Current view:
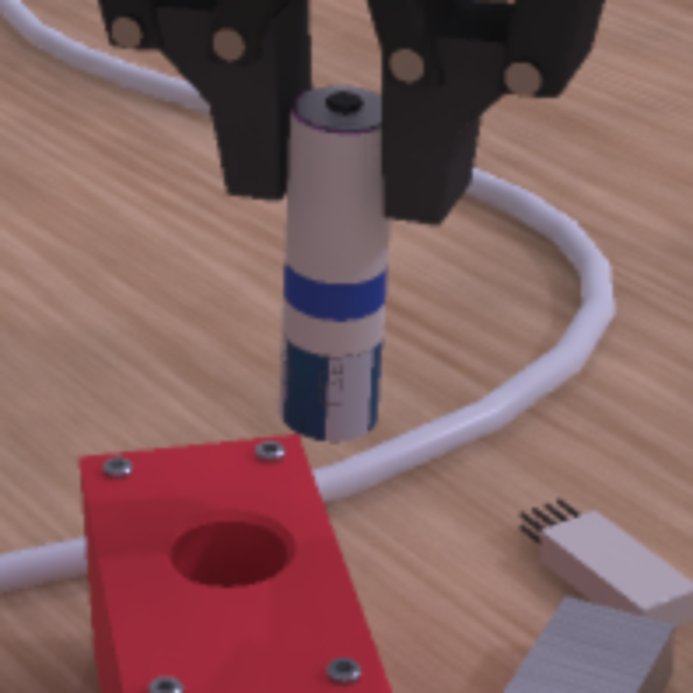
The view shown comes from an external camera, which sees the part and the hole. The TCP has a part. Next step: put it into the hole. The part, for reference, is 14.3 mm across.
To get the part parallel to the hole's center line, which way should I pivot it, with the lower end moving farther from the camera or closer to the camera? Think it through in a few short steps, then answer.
If it were straight, the part would be seen about 59° from end-on
It's seen about 56° from end-on
Its rear end leans 59 - 56 = 3° closer to the camera, so its lower end points farther from the camera
=> closer
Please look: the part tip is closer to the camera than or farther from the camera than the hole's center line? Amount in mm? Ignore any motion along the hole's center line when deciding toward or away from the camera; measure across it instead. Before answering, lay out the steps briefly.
Lower end at (328, 415), hole at (228, 547)
Gap along the axis ≈ 16.8 mm
Pushed straight in, it lands at (331, 513)
Its miss has a component of 32.4 px farther from the camera
Scale that way ≈ 3.91 px/mm
Offset = 32.4 / 3.91 = 8.3 mm
=> 8.3 mm farther
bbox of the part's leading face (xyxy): [278, 387, 377, 443]
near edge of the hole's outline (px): (228, 582)
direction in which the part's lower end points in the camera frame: [0.02, 0.90, 0.43]
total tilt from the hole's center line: 5°
